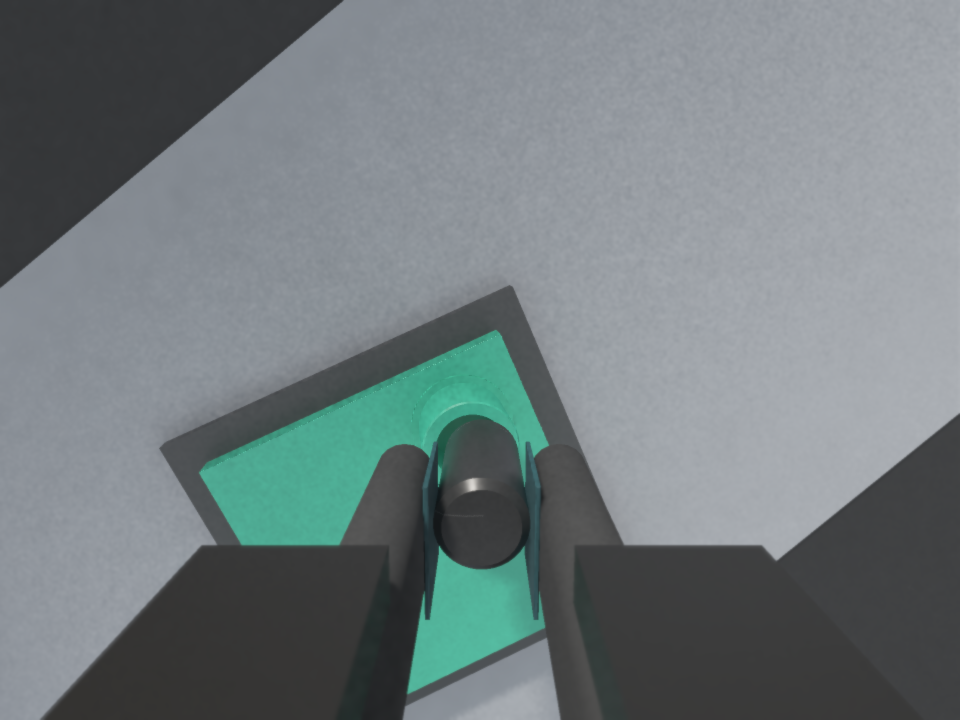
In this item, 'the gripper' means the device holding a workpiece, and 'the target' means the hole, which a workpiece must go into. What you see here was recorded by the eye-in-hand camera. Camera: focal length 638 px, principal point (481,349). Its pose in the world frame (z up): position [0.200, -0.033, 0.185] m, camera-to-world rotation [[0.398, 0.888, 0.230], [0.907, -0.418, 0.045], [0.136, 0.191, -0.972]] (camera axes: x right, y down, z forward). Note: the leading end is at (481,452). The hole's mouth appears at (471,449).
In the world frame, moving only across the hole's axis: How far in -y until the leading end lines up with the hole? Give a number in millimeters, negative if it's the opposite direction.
2

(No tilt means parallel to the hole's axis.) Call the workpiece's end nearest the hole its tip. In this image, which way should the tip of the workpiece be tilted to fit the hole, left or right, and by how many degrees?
Left, 7 degrees

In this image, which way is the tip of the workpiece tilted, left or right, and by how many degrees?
Right, 7 degrees

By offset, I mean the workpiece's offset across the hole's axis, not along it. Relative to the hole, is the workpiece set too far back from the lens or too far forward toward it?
Too far forward toward the lens, 2 mm.

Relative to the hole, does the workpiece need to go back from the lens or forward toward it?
Back from the lens, 2 mm.

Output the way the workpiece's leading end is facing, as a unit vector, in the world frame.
[0.08, 0.11, -0.99]

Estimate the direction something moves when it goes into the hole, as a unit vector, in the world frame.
[0.00, 0.00, -1.00]

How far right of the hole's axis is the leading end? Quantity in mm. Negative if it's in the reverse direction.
2

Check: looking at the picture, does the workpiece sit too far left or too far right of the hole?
Too far right

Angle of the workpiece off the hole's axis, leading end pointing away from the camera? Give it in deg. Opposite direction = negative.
4

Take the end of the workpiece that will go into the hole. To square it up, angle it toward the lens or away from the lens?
Toward the lens

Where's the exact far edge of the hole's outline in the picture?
(483,481)

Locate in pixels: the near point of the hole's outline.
(459,417)

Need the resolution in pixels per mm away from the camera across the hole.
3.8

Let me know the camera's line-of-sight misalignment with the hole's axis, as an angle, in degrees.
21

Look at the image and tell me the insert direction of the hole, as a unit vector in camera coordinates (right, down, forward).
[-0.14, -0.19, 0.97]

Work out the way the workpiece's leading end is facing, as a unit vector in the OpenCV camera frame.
[0.00, -0.16, 0.99]

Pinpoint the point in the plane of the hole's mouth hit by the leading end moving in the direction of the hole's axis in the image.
(476,438)
